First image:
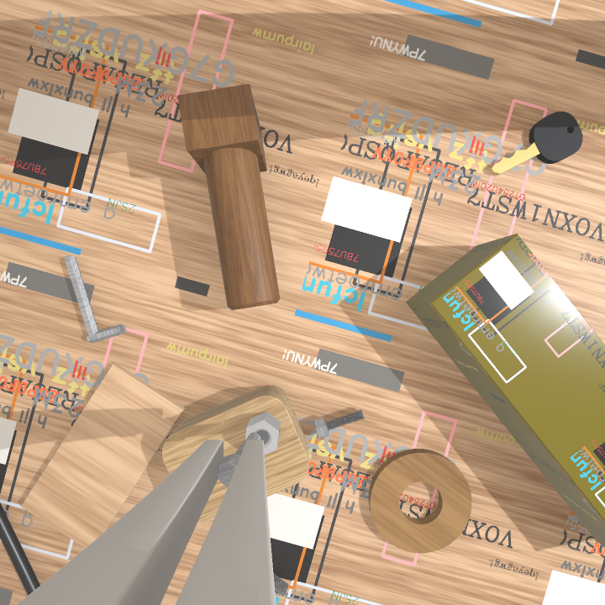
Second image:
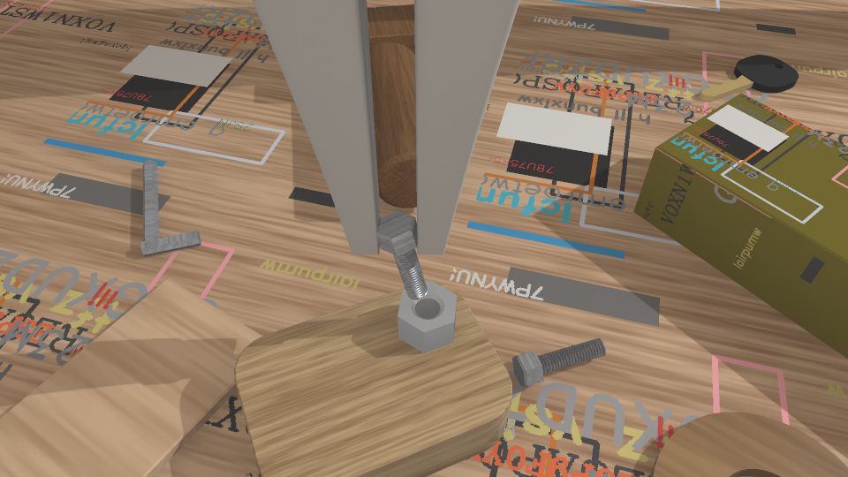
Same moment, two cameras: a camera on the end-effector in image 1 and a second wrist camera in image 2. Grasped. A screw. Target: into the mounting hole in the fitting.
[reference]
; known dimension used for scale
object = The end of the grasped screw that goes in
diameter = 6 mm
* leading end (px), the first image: (254, 438)
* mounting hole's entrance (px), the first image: (261, 438)
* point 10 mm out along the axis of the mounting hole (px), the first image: (258, 449)
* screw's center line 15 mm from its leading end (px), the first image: (241, 455)
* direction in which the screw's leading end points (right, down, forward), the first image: [0.19, -0.03, 0.98]
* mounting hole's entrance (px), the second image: (427, 305)
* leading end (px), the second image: (417, 292)
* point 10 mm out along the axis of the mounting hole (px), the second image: (427, 283)
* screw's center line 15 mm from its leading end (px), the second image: (406, 258)
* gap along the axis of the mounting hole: 3.6 mm
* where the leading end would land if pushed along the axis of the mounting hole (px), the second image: (417, 299)
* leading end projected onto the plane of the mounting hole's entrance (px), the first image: (255, 434)
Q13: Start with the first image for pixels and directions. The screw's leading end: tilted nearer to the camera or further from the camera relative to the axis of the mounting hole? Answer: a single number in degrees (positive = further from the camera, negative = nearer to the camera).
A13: -4
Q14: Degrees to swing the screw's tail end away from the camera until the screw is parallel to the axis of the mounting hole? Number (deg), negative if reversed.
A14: -4
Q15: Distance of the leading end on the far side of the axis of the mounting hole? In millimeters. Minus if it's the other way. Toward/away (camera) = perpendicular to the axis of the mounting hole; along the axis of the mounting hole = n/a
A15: -1.1
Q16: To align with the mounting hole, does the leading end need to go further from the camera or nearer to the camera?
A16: further
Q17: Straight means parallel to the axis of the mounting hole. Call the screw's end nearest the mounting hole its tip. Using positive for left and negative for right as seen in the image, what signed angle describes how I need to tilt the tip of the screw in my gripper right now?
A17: 10°
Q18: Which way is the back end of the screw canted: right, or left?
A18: It's canted left.
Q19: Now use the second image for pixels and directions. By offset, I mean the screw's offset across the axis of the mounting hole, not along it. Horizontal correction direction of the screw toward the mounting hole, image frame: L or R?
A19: R
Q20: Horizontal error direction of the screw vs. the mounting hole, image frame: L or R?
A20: L
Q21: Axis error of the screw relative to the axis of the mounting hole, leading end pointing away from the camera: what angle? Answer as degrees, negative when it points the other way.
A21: 1
